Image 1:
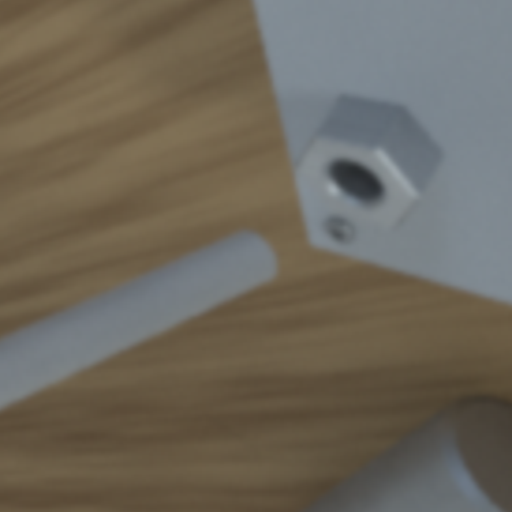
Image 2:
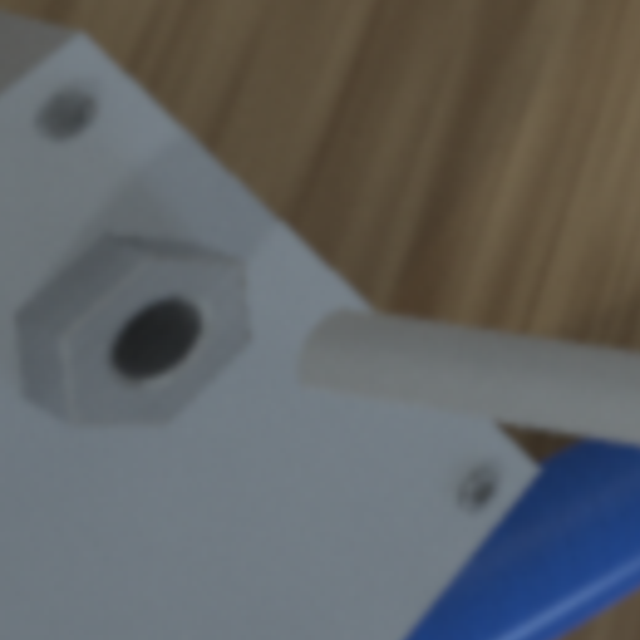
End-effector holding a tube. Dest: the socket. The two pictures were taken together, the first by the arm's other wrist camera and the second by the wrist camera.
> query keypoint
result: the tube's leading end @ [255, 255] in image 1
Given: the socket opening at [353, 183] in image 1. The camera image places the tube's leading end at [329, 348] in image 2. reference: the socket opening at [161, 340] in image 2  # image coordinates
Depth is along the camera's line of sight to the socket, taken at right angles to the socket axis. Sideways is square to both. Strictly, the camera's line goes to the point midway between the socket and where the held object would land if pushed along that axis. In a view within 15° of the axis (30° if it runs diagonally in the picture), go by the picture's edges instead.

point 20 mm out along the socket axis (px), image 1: [297, 272]
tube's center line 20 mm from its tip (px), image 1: [150, 303]
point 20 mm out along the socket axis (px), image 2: [262, 388]
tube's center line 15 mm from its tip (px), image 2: [471, 371]
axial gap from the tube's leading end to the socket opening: 20.8 mm
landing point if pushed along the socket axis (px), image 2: [222, 303]
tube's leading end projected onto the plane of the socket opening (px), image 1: [315, 165]
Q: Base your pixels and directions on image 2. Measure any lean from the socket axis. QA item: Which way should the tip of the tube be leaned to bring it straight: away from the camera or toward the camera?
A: The tip should be leaned 17.8° away from the camera.
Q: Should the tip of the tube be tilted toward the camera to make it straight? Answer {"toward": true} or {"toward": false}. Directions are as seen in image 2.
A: {"toward": false}
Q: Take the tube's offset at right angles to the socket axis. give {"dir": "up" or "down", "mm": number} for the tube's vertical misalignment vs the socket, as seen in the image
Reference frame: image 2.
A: {"dir": "up", "mm": 4.5}
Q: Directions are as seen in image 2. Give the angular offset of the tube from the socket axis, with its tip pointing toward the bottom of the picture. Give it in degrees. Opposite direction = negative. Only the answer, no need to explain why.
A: 10.2
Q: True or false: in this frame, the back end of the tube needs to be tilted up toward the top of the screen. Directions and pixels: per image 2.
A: False
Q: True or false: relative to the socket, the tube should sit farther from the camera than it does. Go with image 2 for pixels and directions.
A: False
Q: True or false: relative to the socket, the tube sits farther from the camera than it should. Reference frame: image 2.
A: True
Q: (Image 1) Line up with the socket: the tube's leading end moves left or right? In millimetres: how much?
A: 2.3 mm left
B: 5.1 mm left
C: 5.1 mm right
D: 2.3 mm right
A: C
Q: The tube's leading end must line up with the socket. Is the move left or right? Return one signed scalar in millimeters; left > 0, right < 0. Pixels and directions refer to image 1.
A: -5.1
